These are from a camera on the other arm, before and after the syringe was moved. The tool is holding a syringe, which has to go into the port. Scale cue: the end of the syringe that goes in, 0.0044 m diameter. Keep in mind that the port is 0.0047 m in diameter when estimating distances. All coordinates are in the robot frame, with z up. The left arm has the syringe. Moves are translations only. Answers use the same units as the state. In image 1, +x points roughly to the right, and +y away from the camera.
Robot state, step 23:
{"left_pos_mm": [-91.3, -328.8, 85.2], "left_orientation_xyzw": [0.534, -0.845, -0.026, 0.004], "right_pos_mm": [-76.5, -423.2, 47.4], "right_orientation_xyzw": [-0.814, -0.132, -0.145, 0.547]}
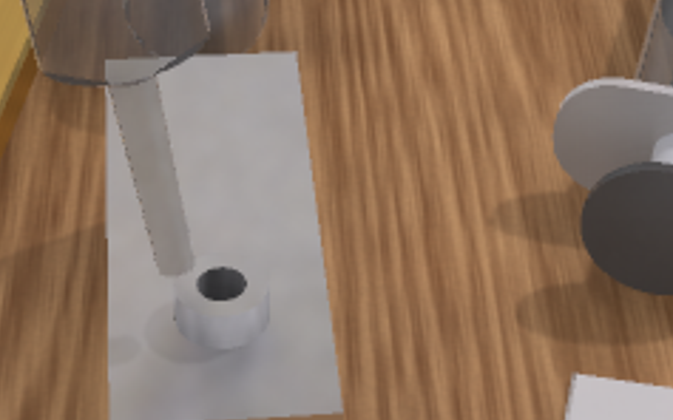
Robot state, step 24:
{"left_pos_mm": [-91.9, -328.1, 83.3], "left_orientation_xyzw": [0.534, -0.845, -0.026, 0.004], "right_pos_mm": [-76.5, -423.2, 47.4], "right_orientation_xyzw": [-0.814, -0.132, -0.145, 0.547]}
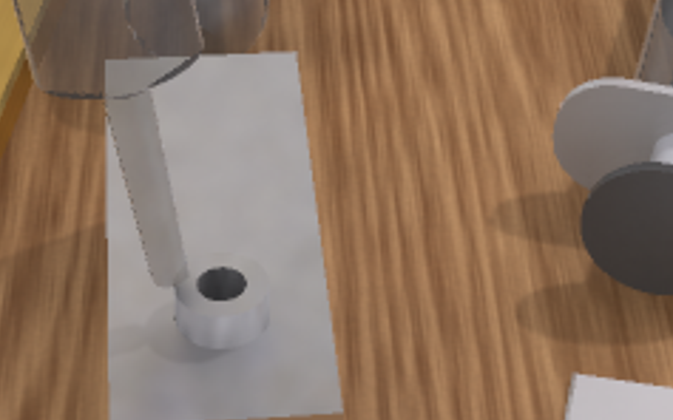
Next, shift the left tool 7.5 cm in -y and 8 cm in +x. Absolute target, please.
[-11.9, -403.1, 83.3]
